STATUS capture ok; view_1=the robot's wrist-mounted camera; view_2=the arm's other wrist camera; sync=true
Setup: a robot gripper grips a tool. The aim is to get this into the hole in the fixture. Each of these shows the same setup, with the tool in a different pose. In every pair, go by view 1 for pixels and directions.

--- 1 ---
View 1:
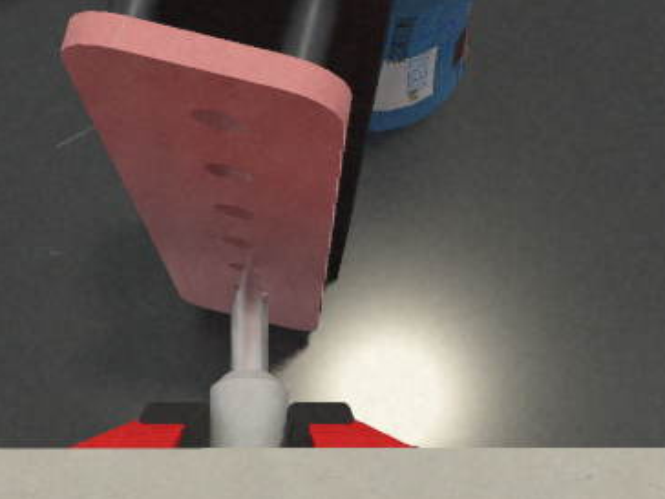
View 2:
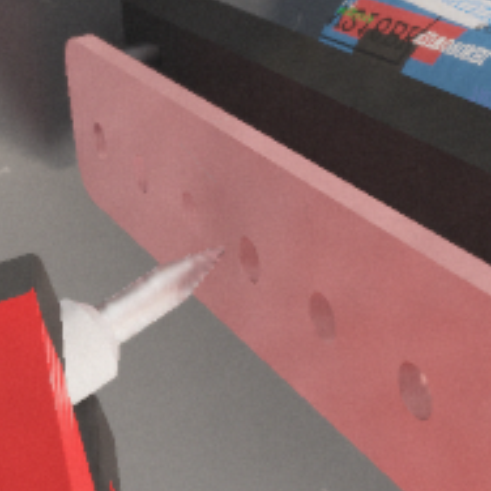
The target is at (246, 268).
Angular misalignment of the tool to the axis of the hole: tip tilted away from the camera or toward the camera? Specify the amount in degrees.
Away, 14°
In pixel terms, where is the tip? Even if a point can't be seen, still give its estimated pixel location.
(250, 257)
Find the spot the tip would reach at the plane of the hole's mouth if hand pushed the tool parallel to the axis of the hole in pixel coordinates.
(250, 255)
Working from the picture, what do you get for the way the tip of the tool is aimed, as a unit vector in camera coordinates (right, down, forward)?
[-0.03, -0.93, 0.35]

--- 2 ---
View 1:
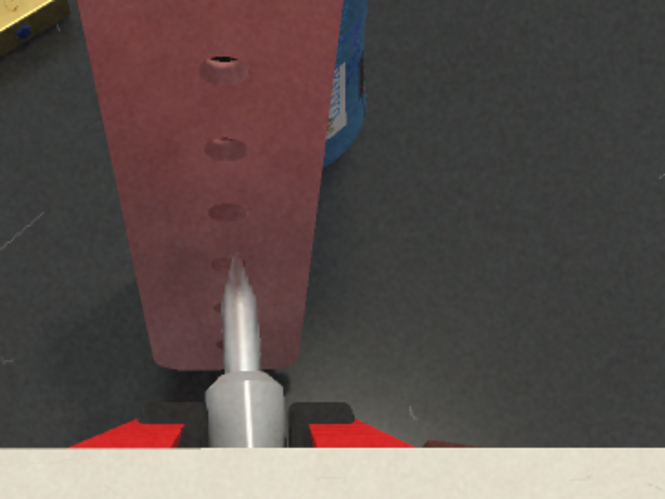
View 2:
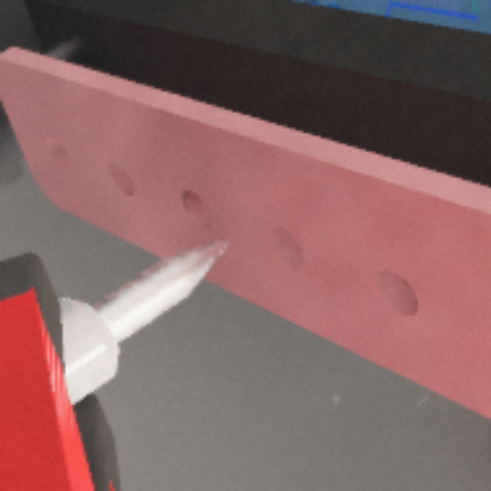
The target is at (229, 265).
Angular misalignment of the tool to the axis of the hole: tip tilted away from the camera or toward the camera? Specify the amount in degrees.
Toward, 4°
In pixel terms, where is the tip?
(236, 252)
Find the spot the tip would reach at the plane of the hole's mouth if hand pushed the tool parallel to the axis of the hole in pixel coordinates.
(236, 242)
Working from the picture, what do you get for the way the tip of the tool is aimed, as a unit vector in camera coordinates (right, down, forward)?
[-0.09, -0.96, 0.28]
